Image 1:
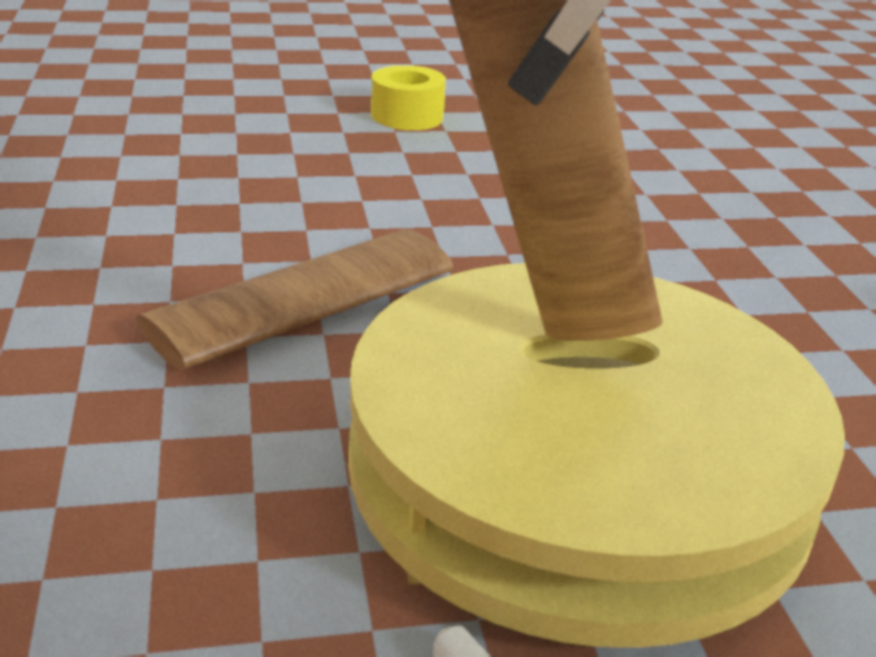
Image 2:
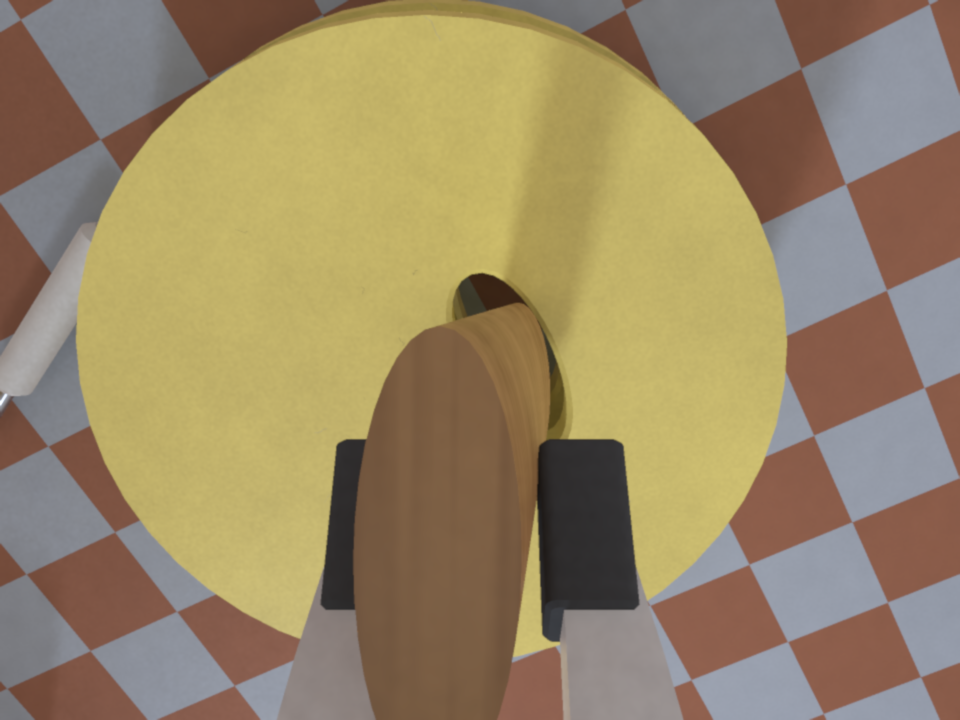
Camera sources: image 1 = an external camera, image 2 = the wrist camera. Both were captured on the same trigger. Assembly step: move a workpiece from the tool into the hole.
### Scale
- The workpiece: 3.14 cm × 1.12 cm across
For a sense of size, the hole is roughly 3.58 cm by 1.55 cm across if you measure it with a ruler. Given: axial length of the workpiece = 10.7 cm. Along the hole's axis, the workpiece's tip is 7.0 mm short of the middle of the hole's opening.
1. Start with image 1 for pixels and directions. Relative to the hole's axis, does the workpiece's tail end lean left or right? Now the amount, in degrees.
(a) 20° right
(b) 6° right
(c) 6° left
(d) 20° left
d
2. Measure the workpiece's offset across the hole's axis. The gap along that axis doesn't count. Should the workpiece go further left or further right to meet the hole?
left
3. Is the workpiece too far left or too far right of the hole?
right
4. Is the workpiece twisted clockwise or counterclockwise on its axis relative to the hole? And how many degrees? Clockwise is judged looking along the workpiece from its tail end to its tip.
clockwise, 22°
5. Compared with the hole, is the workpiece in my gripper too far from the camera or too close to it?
It's too far from the camera.
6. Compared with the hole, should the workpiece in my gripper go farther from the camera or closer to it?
It should go closer to the camera.
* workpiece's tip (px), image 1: x=602, y=327
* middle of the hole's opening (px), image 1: x=590, y=349
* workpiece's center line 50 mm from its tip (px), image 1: x=558, y=154
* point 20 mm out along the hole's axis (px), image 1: x=601, y=284
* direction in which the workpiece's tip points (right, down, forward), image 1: [0.29, 0.82, 0.50]
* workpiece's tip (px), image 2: x=516, y=396
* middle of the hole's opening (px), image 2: x=510, y=367
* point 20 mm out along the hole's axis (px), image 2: x=514, y=420
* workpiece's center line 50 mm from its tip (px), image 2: x=495, y=439
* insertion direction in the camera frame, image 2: [0.00, -0.40, 0.91]
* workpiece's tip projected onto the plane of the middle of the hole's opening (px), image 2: x=515, y=379
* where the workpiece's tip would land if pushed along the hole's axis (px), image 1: x=598, y=350
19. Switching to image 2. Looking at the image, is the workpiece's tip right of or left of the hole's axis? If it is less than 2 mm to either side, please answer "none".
none
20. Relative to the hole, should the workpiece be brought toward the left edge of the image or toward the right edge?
It should be brought toward the left edge.
